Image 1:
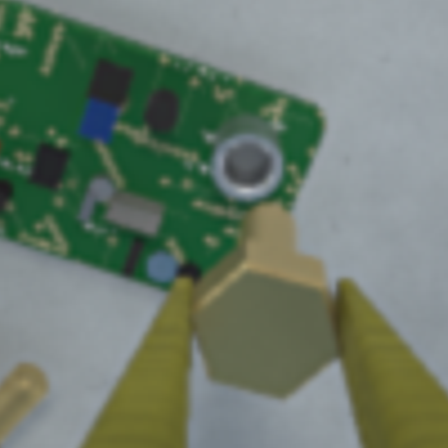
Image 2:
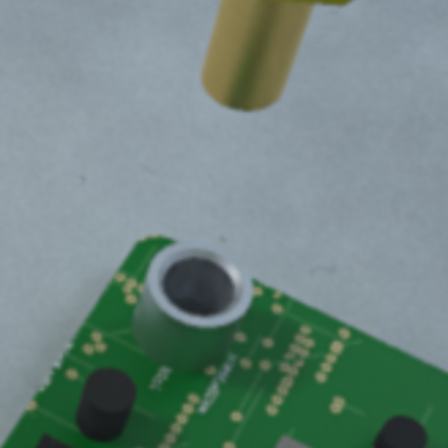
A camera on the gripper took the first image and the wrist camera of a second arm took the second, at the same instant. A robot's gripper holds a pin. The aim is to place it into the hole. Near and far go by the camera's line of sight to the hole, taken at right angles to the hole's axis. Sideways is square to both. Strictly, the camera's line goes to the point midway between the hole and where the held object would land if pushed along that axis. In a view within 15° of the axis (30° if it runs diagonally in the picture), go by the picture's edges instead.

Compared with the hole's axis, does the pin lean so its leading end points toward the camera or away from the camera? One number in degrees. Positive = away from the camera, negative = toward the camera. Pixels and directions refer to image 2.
2.6
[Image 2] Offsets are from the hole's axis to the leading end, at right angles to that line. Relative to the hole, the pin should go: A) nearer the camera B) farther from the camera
A
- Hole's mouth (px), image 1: (247, 167)
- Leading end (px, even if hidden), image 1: (268, 227)
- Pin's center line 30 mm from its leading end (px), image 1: (265, 327)
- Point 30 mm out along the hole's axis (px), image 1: (249, 242)
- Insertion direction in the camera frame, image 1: [0.02, -0.34, 0.94]
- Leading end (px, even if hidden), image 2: (240, 86)
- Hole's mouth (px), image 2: (200, 282)
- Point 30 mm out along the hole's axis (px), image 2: (264, 116)
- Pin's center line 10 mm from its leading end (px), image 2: (262, 17)
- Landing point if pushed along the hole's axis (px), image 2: (178, 260)
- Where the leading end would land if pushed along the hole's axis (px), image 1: (263, 152)
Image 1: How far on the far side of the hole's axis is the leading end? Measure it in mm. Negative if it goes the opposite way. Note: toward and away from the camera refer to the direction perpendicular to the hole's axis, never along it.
-2.9
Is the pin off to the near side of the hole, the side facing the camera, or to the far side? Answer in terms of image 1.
near
